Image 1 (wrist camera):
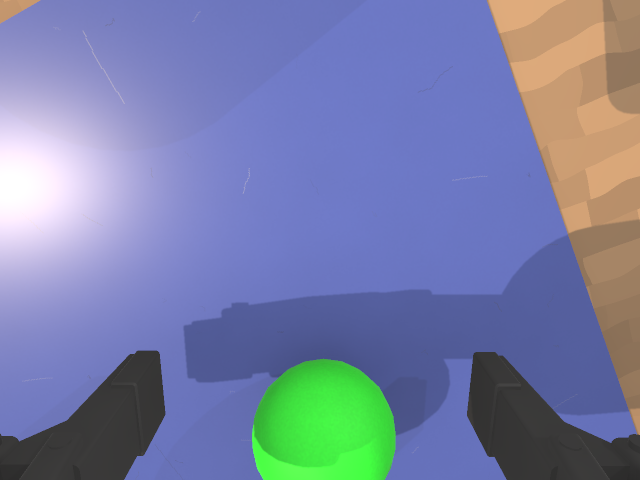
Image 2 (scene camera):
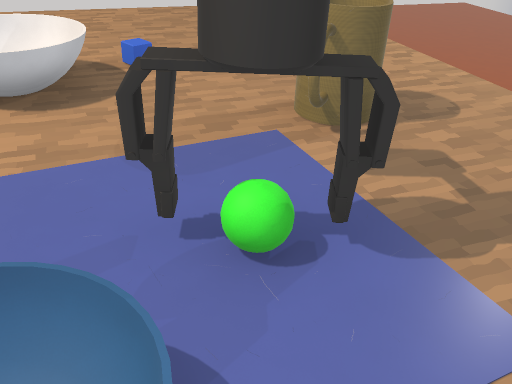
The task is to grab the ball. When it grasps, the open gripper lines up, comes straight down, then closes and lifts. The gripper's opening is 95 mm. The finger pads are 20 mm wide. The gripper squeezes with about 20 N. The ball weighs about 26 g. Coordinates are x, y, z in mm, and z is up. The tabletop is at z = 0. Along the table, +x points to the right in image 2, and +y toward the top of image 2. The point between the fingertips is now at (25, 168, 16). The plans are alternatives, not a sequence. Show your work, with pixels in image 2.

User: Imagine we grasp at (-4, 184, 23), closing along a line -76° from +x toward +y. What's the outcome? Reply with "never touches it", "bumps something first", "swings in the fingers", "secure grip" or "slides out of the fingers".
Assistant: Open fingertips: (198, 153) and (222, 229)
Their height above the table: 23 mm
Way in: a finger hits the ball at (242, 208).
Answer: bumps something first

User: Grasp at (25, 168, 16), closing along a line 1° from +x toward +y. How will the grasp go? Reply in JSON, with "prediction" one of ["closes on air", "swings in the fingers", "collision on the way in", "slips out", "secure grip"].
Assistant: Open fingertips: (176, 207) and (329, 212)
Their height above the table: 16 mm
Way in: clear.
The fingers overlap it by 27 mm from their tips.
Width at the pads: 42 mm
Once gripped, the pads press on it about 10° from head-on.
Weight: about 26 g
Center of mass: (257, 215), 13 mm horizontally from the middle of where it's gripped
The pads can hold that.
Answer: {"prediction": "secure grip"}
